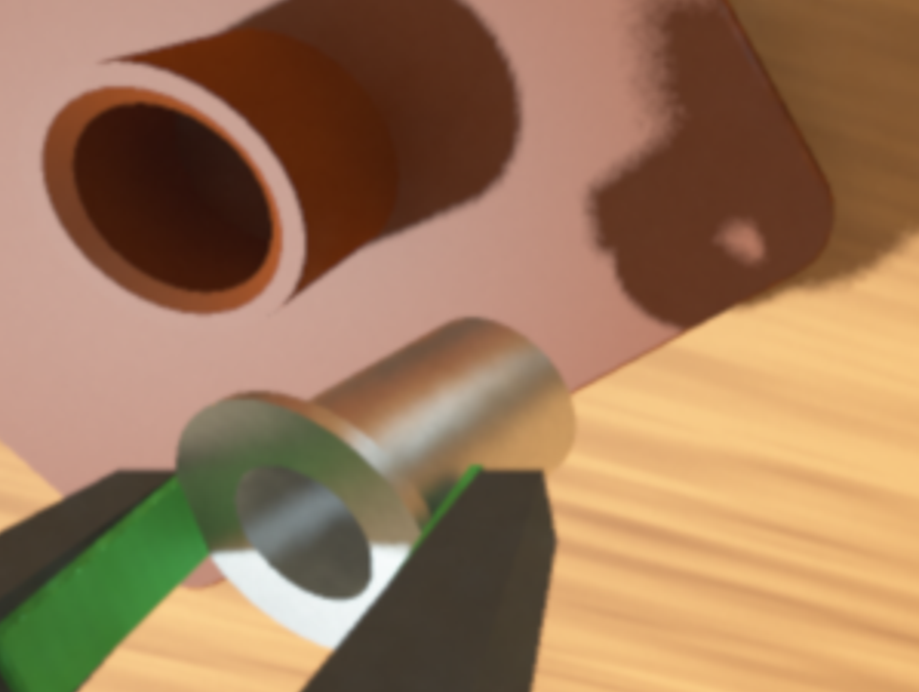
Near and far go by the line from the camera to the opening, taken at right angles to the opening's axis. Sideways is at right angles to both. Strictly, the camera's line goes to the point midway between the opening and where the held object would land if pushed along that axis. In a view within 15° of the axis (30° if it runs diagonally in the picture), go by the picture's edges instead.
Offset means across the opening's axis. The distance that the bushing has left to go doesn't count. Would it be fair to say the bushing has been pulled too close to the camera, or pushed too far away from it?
pulled
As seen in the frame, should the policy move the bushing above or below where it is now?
Above
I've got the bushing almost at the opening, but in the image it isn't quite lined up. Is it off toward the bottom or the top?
bottom
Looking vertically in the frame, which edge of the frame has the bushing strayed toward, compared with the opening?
The bottom edge
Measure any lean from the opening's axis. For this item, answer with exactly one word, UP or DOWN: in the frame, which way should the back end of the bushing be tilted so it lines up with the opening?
DOWN
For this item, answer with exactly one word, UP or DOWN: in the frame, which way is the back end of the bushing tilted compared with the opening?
UP
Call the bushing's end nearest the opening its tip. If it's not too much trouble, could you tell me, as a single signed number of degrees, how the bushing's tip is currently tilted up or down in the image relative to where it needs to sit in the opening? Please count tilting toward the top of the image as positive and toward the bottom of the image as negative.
-9.4°
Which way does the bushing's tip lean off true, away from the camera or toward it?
Toward
